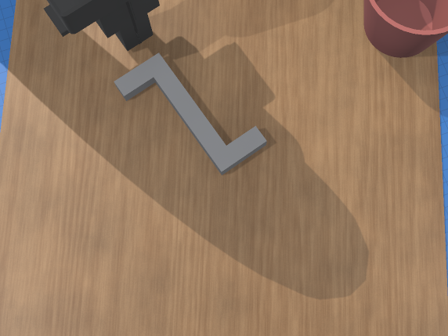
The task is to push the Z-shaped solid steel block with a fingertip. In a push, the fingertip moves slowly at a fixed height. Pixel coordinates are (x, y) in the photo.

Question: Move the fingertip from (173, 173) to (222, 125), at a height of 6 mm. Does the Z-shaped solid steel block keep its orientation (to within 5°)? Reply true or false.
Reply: false
